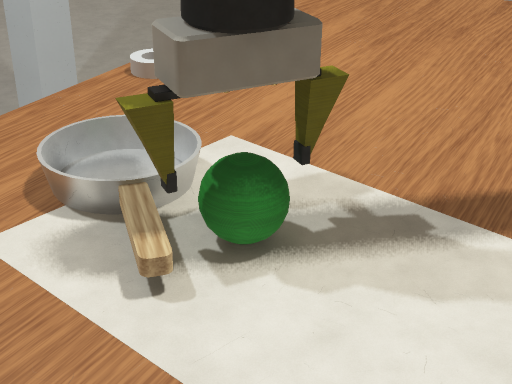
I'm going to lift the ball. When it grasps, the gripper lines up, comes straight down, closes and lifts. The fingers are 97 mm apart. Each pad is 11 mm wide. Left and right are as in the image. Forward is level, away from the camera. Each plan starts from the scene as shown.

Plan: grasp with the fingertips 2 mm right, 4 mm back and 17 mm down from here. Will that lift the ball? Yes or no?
Yes

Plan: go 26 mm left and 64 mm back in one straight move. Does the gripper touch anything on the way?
Yes

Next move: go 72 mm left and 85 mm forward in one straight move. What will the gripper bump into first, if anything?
Nothing

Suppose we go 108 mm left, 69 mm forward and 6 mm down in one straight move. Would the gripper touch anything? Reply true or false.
false
